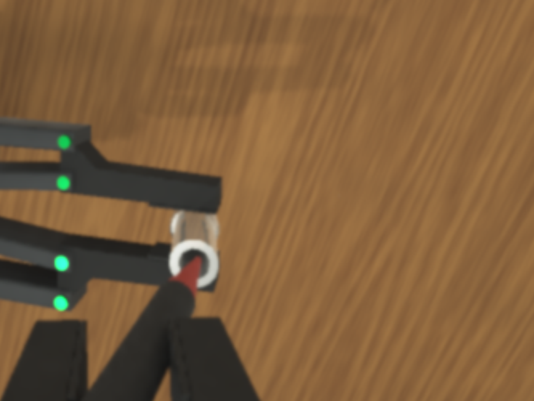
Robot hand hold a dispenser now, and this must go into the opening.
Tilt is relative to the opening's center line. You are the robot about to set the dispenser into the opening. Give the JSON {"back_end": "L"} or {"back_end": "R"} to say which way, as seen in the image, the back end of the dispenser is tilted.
{"back_end": "L"}
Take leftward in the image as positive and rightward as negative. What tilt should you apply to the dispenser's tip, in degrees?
10.1°
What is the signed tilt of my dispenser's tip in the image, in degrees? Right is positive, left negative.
10.1°
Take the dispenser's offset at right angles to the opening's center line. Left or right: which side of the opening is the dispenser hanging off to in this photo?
right
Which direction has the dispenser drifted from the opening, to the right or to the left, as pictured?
It has drifted to the right.
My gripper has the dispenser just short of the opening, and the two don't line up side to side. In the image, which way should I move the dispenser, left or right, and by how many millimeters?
Left, 1.2 mm
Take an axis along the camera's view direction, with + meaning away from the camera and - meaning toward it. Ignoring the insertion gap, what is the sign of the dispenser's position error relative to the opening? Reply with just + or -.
-
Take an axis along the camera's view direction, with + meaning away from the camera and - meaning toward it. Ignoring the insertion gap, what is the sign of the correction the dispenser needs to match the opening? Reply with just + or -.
+
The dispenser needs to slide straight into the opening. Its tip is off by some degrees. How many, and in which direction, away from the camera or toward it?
4.7 degrees, away from the camera.
